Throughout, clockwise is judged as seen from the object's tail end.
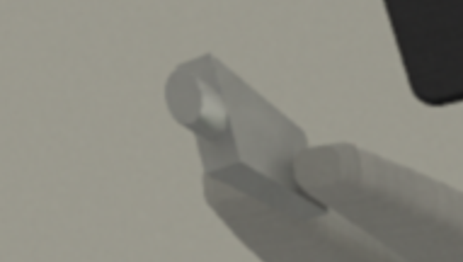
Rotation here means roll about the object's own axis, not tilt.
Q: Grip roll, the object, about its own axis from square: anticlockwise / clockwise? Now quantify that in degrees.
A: 10° clockwise
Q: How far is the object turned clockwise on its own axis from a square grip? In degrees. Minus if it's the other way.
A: 10
